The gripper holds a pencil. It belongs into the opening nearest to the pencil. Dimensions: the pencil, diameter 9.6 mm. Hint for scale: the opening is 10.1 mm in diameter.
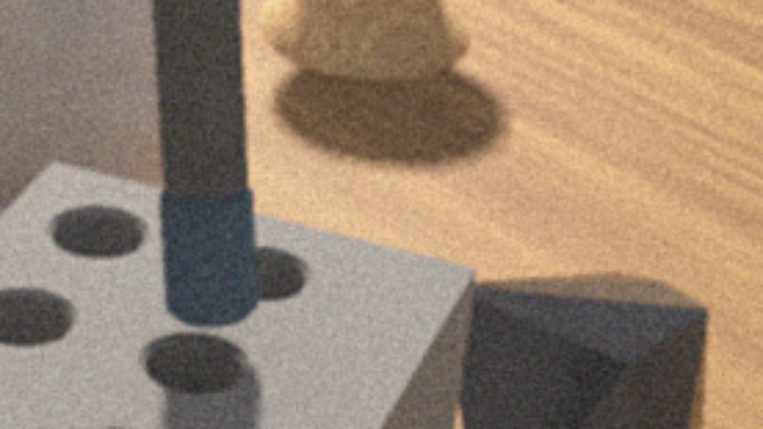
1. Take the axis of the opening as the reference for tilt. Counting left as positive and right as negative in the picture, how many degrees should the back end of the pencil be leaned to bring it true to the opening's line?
-5.4°
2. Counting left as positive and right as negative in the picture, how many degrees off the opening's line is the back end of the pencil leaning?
5.4°
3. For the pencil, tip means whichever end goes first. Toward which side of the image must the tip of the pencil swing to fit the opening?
Left
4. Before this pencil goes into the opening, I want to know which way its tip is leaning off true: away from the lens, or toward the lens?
Toward the lens
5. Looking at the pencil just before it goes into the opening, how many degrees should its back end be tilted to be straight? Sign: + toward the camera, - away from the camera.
+10.6°
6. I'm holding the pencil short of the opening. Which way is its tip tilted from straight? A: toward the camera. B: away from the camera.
A
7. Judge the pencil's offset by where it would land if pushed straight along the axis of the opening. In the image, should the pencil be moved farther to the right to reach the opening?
No
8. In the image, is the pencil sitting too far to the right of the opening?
Yes
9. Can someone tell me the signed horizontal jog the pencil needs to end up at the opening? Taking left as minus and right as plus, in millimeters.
-1.7 mm
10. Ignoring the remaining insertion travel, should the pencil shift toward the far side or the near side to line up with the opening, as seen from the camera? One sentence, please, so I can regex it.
It should shift toward the near side.
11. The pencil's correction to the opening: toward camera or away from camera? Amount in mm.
Toward camera, 4.1 mm.
